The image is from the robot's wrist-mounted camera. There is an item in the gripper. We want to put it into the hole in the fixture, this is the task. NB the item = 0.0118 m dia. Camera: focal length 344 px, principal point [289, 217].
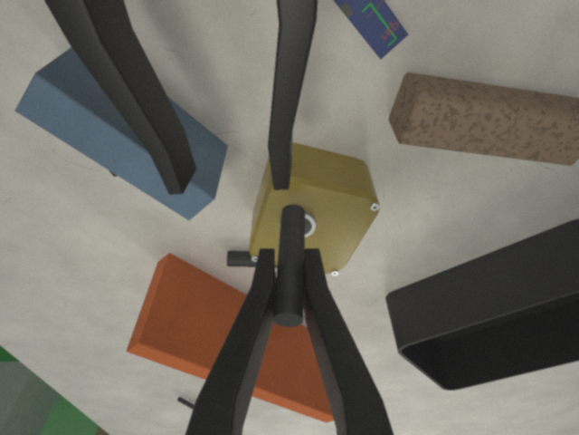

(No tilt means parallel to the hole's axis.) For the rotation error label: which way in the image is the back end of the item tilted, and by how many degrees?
Left, 3°
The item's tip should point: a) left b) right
a
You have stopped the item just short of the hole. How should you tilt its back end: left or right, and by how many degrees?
Right, 3°
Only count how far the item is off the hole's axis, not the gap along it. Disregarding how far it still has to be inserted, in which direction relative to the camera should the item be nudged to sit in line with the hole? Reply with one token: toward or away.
away
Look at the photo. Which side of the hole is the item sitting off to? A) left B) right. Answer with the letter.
A
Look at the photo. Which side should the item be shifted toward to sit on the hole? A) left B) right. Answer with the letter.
B
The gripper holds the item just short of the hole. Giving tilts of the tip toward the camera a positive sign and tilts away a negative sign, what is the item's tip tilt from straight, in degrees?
+4°
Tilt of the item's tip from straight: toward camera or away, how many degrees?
Toward, 4°
